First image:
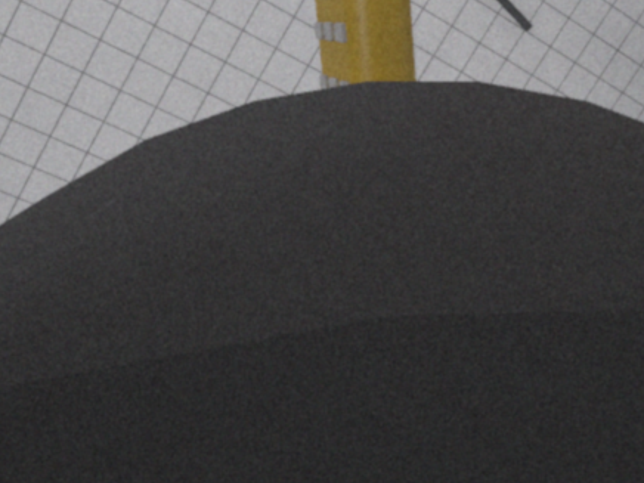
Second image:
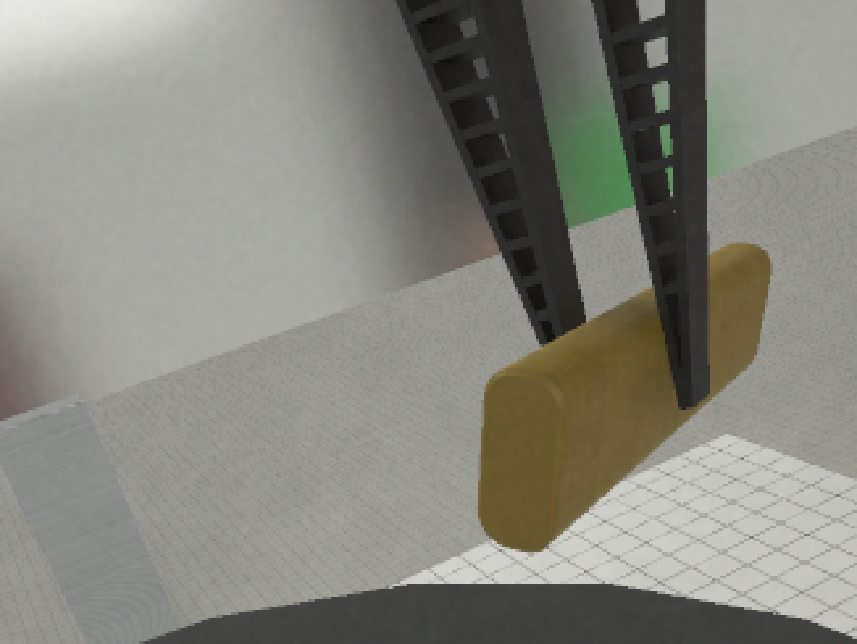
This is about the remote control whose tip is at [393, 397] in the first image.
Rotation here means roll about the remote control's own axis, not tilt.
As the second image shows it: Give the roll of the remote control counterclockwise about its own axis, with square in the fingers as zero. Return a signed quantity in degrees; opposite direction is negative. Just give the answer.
-20

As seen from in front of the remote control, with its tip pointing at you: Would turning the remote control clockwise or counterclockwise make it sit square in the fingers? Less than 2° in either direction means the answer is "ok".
Counterclockwise
